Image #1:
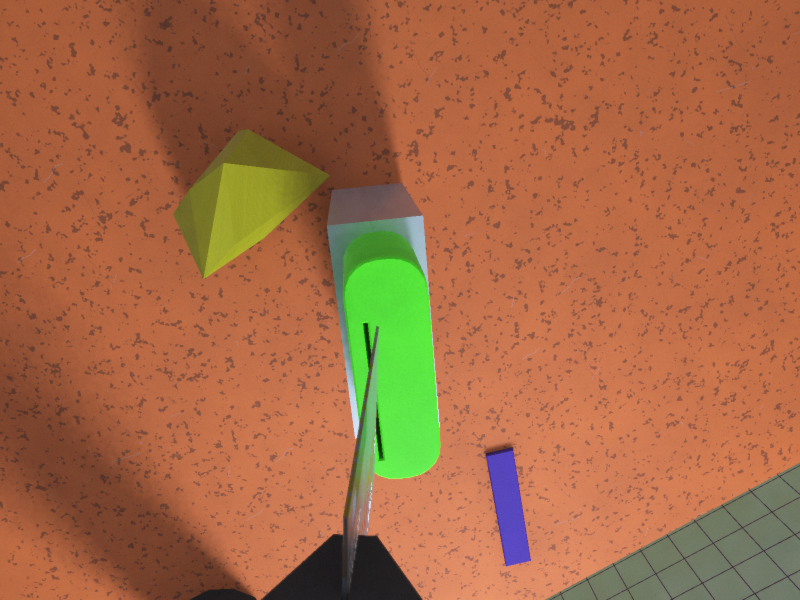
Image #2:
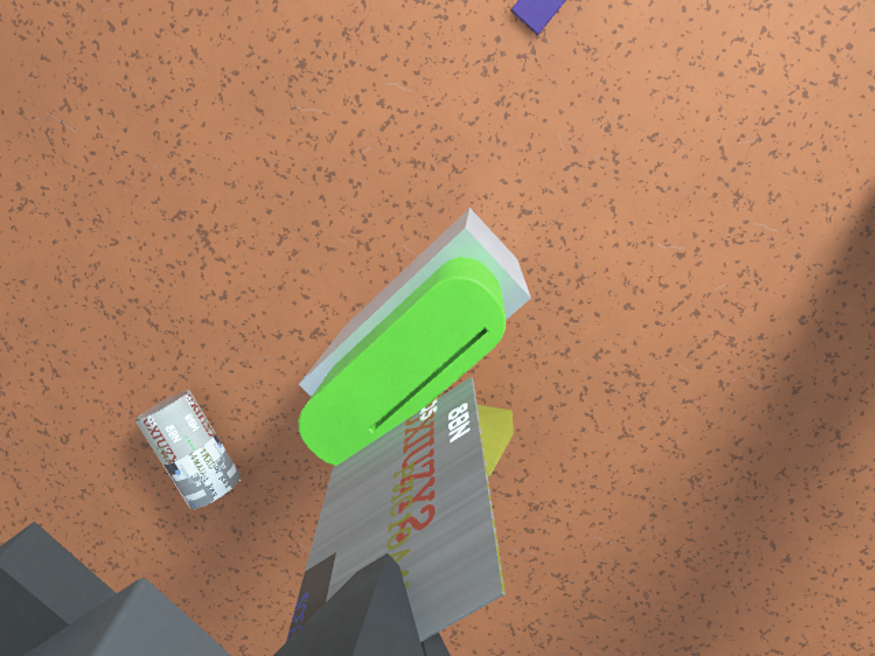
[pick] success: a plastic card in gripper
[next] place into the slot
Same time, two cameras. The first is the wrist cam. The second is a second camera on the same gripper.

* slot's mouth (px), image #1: x=373, y=394
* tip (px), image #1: x=375, y=405
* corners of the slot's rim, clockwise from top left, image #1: x=363, y=325, x=367, y=325, x=383, y=457, x=379, y=458
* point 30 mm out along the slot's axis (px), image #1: x=377, y=439
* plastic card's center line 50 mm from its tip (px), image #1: x=361, y=509
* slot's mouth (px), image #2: x=427, y=381
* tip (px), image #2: x=401, y=424
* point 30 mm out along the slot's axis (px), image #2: x=418, y=418
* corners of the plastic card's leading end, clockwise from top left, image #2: x=336, y=465, x=467, y=378, x=469, y=380, x=338, y=467
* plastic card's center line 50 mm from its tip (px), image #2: x=390, y=530
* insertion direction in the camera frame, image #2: [0.07, -0.27, 0.96]
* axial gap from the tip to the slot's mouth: 23.0 mm
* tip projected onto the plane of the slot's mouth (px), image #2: x=409, y=396
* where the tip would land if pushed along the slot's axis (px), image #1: x=372, y=373
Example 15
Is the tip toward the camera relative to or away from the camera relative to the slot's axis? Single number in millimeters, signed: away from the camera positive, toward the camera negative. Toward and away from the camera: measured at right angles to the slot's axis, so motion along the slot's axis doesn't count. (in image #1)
-8.2
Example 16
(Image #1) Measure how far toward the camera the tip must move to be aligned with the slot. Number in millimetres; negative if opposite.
-8.2
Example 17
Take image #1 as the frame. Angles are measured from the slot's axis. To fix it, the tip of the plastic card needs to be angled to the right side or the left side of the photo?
It needs to be angled to the left side.
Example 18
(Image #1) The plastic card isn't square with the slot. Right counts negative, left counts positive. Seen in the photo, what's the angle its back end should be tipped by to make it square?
-6°
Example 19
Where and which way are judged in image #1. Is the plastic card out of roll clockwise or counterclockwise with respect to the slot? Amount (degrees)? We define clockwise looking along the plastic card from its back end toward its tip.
clockwise, 8°
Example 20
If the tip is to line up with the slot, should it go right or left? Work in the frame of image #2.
right
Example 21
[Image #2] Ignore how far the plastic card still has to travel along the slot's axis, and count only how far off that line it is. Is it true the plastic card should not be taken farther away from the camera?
Yes
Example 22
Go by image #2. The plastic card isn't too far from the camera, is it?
Yes, it is.
